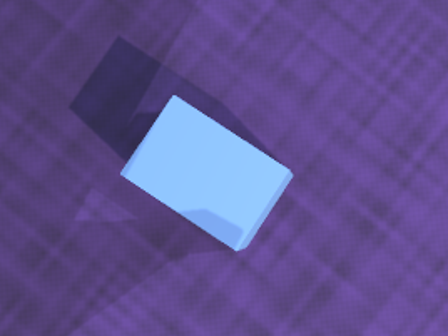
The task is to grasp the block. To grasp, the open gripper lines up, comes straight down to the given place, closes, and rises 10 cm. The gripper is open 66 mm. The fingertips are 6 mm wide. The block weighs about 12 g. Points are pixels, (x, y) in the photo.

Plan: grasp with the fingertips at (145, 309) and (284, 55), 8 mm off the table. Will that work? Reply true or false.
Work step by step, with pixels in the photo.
Way in: clear.
The fingers overlap it by 14 mm from their tips.
Width at the pads: 20 mm
Once gripped, the pads press on it about 5° from head-on.
Weight: about 12 g
Center of mass: (212, 174), 1 mm horizontally from the middle of where it's gripped
The pads can hold that.
Answer: true
